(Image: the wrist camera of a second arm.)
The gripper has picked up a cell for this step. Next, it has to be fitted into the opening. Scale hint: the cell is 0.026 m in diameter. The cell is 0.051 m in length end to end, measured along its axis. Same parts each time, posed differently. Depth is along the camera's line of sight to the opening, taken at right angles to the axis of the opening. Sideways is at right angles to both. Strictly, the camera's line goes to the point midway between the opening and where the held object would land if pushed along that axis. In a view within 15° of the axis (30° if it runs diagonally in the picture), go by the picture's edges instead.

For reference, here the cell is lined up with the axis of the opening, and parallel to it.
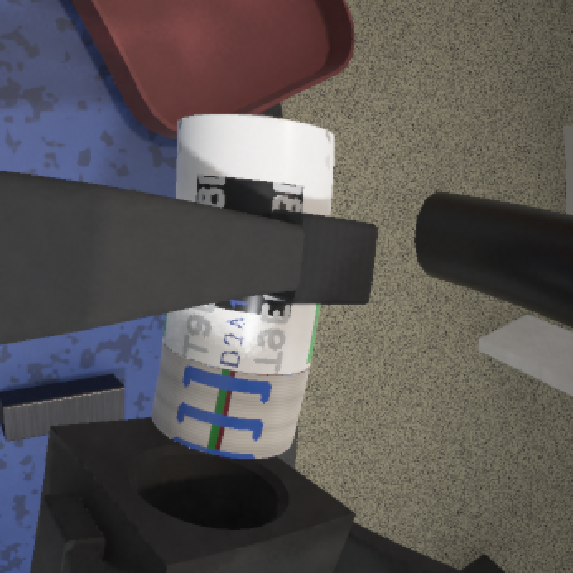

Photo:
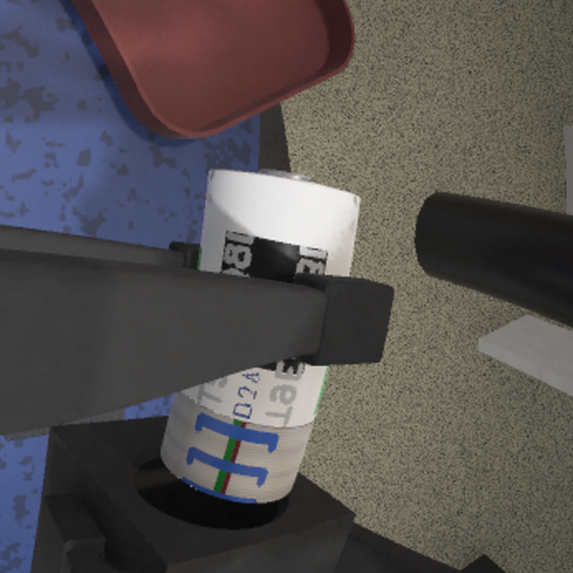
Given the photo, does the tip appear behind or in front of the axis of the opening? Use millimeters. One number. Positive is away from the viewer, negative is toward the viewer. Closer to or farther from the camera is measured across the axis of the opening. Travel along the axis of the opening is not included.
+2.1
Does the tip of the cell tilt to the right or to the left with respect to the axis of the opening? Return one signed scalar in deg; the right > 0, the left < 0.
-3
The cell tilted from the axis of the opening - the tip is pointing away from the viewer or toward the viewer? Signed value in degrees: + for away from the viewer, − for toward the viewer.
0
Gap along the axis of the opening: 2.8 mm
